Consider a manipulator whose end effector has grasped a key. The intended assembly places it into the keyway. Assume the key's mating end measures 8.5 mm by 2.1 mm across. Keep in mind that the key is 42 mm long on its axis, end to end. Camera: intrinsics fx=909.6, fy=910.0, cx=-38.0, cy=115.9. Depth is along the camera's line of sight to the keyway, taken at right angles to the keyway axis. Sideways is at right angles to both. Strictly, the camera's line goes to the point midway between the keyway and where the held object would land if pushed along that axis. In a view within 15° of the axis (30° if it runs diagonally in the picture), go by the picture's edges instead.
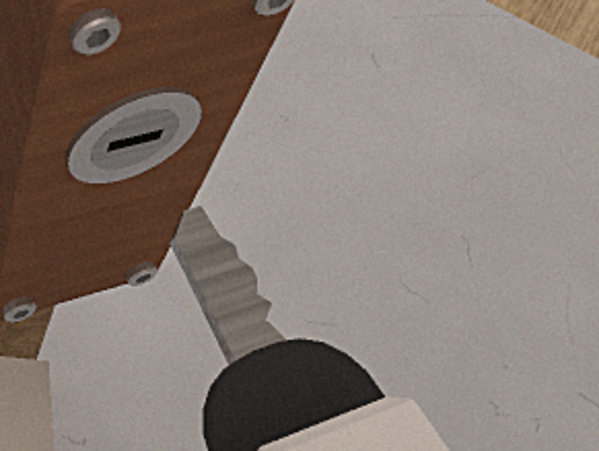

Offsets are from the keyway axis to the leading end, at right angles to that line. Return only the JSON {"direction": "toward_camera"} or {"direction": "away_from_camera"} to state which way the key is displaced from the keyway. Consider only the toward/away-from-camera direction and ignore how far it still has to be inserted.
{"direction": "toward_camera"}
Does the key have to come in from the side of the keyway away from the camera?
No
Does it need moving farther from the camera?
Yes.
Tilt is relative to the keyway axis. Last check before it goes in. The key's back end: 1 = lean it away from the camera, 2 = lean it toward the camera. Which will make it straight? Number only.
2
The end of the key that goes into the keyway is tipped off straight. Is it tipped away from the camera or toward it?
toward
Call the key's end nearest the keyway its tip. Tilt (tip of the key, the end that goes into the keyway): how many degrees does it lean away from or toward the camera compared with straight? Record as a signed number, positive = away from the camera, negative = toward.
-8.2°
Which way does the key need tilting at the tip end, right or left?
Left
